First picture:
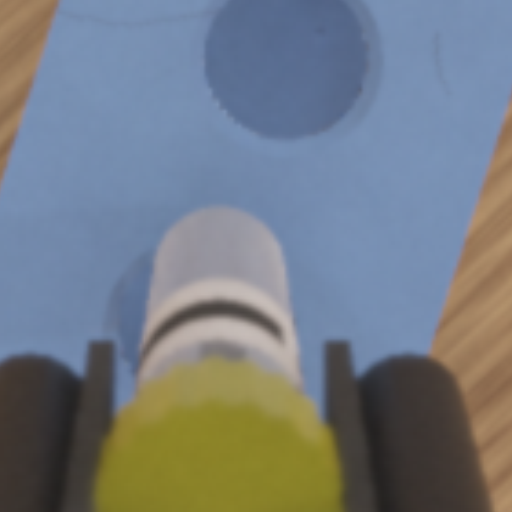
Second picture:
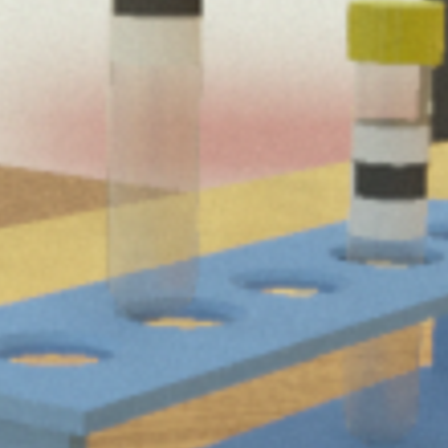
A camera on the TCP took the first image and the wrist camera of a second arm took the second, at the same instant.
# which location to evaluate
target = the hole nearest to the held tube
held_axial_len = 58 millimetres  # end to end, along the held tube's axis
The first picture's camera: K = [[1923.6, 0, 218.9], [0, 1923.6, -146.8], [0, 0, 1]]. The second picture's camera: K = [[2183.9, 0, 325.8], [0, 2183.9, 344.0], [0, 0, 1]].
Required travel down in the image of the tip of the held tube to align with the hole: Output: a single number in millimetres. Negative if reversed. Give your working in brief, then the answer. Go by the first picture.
Tip at (219, 258), hole at (199, 332)
Gap along the axis ≈ 0.2 mm
Pushed straight in, it lands at (219, 258)
Its miss has a component of 73.8 px up in the image
Scale that way ≈ 12.73 px/mm
Offset = 73.8 / 12.73 = 5.8 mm
Answer: +5.8
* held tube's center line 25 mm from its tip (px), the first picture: (219, 343)
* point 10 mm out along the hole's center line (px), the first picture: (198, 367)
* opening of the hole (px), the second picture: (181, 311)
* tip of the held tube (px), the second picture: (151, 319)
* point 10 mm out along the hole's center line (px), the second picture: (183, 224)
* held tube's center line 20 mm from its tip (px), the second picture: (154, 140)
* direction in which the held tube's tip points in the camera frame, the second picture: [-0.03, 0.97, 0.23]
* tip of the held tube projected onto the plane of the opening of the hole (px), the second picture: (151, 321)
